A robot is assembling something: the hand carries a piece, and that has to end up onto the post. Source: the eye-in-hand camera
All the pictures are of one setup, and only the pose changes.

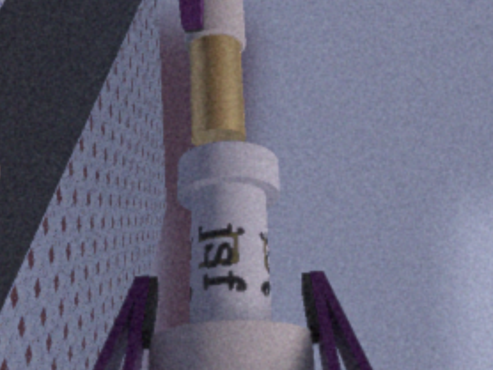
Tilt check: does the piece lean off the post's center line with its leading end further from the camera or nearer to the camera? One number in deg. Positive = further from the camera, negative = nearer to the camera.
5.9
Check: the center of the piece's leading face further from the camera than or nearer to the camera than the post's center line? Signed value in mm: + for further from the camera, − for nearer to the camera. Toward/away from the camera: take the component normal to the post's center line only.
-3
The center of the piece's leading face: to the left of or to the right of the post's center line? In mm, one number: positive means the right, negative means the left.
2
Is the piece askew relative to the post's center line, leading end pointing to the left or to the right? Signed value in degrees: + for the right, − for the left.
1.5
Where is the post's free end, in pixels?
(218, 139)
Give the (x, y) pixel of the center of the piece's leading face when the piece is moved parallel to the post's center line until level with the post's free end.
(226, 134)
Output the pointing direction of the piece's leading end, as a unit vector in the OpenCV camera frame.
[-0.03, -0.84, 0.55]

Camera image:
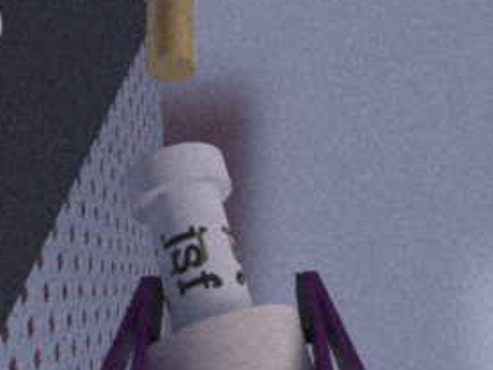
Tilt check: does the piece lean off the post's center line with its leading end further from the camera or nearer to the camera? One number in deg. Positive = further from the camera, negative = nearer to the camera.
1.6
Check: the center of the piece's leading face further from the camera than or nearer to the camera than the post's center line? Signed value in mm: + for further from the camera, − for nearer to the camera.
-5
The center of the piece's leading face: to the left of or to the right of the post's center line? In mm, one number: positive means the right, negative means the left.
0
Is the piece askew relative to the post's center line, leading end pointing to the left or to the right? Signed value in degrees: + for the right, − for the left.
-12.5
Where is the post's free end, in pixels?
(171, 69)
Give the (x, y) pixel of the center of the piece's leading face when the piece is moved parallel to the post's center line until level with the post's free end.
(171, 57)
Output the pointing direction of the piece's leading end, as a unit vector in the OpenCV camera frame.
[-0.30, -0.79, 0.53]

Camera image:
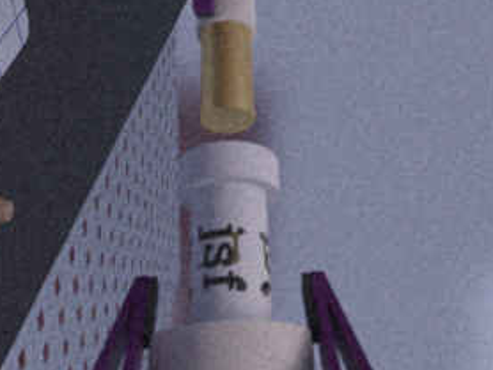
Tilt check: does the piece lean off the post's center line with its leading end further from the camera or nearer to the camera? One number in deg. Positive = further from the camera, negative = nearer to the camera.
0.0
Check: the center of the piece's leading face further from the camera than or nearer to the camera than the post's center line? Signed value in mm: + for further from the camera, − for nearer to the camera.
0
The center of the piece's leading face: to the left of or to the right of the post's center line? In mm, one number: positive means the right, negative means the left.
0
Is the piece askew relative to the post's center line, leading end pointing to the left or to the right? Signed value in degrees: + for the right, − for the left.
0.0
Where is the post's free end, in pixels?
(227, 120)
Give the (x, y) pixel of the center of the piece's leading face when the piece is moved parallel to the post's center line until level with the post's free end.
(227, 120)
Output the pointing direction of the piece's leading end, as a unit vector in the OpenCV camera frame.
[-0.03, -0.84, 0.55]

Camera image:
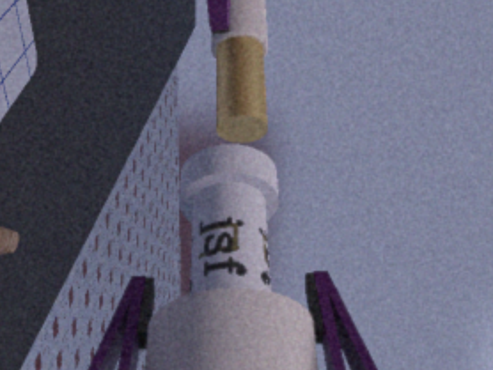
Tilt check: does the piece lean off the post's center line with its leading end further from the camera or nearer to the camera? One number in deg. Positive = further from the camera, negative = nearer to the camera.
10.4
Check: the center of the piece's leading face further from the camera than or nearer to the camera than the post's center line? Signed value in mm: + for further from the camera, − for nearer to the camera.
0
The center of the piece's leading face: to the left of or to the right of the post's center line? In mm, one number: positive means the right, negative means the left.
-3
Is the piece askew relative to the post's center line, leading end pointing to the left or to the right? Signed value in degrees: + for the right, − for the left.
-0.1
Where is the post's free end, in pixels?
(242, 129)
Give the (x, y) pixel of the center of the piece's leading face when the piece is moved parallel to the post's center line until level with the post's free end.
(228, 129)
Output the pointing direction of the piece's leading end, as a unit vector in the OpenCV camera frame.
[-0.04, -0.68, 0.73]

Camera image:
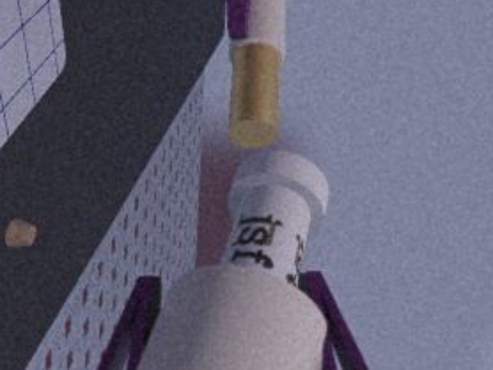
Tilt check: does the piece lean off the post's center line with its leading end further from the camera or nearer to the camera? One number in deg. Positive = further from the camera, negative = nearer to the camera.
17.7
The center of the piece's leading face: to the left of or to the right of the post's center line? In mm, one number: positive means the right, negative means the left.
7
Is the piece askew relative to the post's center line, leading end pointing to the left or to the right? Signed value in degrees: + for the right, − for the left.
10.9
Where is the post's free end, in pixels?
(253, 134)
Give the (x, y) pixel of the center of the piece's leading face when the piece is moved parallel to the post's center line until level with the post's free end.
(282, 135)
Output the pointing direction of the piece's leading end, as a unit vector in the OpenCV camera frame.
[0.23, -0.55, 0.80]

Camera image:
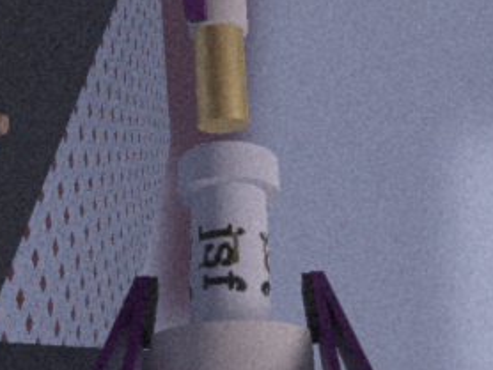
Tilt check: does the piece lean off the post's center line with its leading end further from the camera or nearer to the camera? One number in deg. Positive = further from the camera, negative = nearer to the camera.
11.9
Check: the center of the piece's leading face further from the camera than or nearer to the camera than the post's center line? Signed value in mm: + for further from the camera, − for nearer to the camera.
-10
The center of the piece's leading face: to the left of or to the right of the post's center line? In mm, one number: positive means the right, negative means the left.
1
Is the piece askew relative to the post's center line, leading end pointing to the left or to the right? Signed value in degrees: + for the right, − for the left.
2.2
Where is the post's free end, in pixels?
(223, 125)
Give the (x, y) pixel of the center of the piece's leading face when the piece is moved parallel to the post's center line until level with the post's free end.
(225, 113)
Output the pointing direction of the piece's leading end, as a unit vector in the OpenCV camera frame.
[-0.03, -0.84, 0.55]

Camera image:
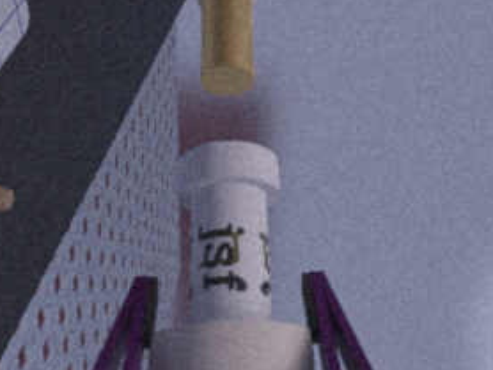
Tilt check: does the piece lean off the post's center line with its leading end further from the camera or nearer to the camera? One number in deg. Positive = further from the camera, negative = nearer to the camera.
0.0
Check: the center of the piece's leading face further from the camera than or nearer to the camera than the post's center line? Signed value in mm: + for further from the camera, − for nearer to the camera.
5
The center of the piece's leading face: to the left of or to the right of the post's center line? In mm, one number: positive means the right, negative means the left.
0
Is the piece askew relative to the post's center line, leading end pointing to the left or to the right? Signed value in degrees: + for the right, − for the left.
0.0
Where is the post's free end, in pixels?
(227, 81)
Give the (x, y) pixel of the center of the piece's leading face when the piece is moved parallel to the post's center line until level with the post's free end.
(227, 91)
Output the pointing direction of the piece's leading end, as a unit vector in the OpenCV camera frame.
[-0.03, -0.84, 0.55]

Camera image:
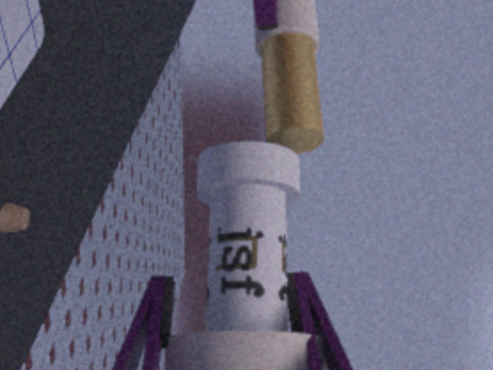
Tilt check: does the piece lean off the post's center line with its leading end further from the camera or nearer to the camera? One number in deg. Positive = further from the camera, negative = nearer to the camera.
-4.7
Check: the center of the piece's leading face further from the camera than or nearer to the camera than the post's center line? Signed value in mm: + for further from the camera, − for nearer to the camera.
5
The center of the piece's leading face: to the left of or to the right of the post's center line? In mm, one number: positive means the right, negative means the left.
-10
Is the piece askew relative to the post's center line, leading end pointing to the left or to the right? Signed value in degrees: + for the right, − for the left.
2.7
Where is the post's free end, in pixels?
(295, 141)
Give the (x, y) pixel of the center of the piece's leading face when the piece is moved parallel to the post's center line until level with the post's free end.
(248, 153)
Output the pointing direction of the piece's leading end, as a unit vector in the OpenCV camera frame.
[0.01, -0.88, 0.48]
